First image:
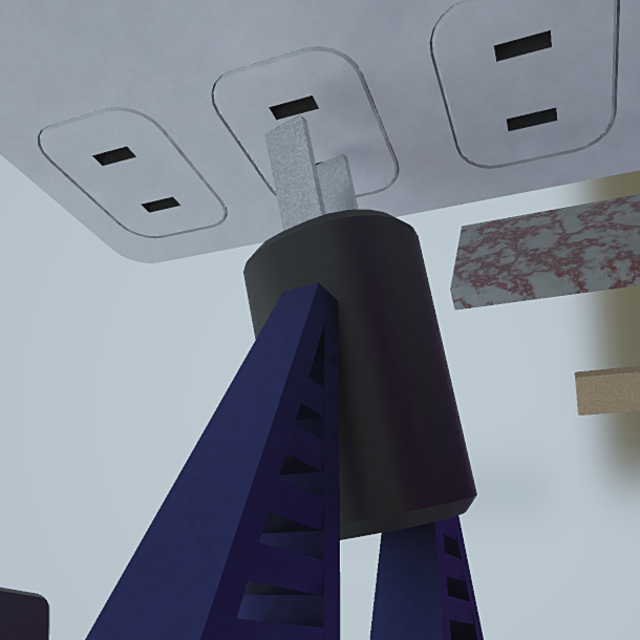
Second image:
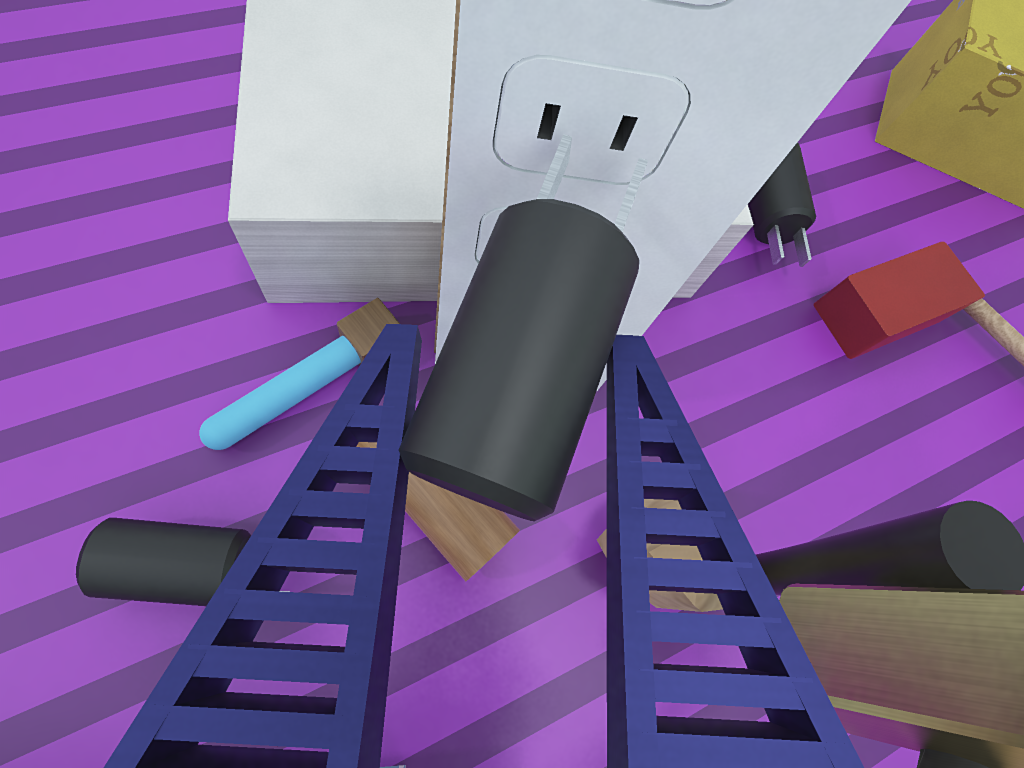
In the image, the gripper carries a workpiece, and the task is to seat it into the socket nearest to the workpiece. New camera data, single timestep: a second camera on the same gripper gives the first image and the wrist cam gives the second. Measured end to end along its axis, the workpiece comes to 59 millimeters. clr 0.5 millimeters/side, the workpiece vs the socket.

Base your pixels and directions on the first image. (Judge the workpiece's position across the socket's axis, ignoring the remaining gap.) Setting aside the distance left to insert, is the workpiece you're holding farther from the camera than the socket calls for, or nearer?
Nearer

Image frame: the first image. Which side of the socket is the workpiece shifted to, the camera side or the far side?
The camera side, 3.5 mm.

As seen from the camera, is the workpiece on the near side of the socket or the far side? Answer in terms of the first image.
near

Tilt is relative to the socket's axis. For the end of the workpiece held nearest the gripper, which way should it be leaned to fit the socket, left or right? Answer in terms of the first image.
left

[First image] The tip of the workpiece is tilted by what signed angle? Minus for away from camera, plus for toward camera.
+11°

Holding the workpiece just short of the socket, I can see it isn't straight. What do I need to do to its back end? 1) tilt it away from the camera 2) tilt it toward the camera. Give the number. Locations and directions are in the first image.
2

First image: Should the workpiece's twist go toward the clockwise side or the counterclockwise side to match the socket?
clockwise

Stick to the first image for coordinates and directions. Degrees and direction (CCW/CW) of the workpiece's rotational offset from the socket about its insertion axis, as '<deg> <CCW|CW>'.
8 CCW
